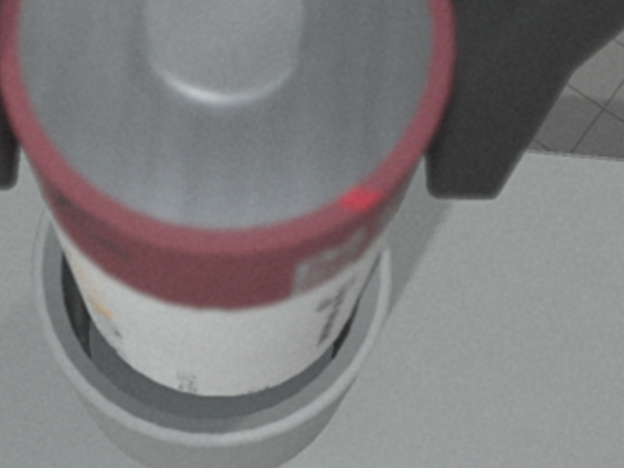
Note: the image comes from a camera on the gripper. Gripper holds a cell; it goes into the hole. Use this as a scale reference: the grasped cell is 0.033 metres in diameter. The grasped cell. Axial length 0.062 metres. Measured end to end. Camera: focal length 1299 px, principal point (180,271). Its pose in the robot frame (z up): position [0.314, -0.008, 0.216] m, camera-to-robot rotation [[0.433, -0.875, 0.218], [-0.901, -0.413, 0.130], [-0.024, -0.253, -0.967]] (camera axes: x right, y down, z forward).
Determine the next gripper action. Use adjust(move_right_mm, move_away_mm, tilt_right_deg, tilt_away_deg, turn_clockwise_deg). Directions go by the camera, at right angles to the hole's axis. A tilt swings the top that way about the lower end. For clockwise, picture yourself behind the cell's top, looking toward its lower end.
adjust(-1.0, -0.6, 0, 0, 0)

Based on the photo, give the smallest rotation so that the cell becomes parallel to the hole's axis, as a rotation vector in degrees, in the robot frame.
[0, 0, 0]

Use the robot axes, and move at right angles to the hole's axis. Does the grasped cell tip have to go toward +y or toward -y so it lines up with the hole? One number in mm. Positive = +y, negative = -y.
1

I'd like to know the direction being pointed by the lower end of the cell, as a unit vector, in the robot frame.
[0.00, 0.00, -1.00]

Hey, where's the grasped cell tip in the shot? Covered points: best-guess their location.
(219,257)

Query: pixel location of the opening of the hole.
(211,264)

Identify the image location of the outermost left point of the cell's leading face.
(79,255)

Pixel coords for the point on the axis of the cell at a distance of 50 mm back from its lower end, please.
(223,90)

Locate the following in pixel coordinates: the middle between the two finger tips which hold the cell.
(222,110)

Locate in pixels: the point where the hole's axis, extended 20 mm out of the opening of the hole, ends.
(210,214)

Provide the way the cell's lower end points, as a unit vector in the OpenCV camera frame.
[0.02, 0.25, 0.97]

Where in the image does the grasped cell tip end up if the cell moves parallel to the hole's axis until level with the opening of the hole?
(219,259)

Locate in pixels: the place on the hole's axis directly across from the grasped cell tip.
(211,262)

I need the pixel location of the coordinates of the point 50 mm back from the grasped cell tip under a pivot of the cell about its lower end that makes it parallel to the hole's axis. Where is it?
(223,91)

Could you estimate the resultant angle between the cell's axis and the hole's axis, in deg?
0 deg
